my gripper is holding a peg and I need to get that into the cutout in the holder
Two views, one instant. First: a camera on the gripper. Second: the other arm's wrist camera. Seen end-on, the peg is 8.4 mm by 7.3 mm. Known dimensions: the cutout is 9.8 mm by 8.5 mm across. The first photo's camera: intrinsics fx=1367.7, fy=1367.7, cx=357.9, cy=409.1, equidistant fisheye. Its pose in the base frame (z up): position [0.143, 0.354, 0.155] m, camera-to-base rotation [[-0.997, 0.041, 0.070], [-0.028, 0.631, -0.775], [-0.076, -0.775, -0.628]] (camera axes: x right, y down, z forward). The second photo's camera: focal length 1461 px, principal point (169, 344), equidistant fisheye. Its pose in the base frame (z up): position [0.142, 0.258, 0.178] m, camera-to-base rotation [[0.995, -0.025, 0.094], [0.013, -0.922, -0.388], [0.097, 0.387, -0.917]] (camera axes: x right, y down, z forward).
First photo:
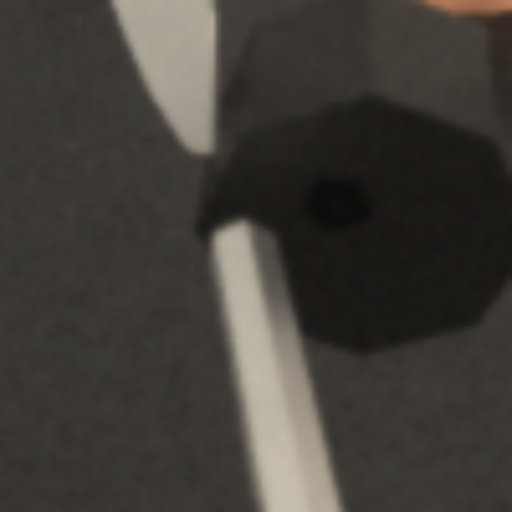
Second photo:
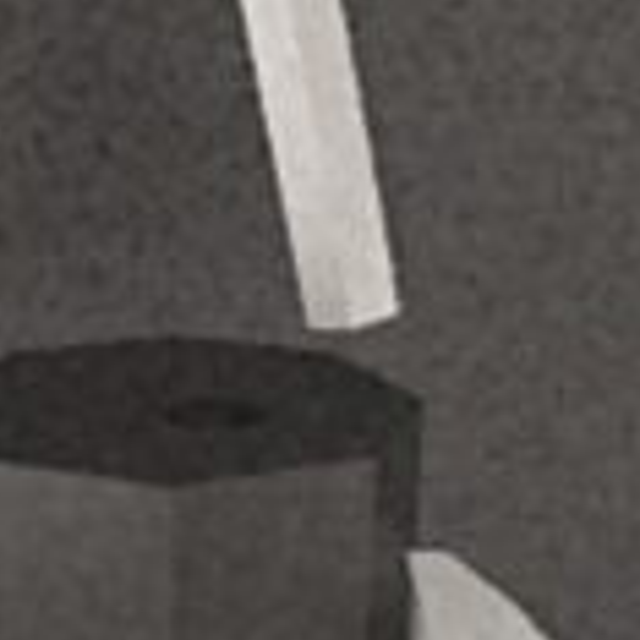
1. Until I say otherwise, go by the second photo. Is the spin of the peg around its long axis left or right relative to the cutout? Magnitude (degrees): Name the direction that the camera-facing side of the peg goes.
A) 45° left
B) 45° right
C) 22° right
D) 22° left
C
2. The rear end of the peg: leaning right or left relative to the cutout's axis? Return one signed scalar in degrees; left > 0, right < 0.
12
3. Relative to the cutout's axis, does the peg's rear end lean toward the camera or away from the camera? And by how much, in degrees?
toward, 1°
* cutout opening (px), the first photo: (338, 205)
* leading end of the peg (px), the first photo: (242, 247)
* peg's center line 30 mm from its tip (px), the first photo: (280, 426)
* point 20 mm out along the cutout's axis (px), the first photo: (333, 312)
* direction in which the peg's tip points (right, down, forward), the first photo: [-0.19, -0.72, 0.67]
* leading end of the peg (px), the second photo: (353, 313)
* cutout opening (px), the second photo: (215, 414)
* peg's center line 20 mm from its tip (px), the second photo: (307, 77)
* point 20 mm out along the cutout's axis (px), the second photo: (217, 178)
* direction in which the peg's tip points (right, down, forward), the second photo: [0.21, 0.94, 0.26]
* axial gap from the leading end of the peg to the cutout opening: 8.8 mm
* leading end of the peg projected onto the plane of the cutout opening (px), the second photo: (350, 414)
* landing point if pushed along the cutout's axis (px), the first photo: (248, 202)
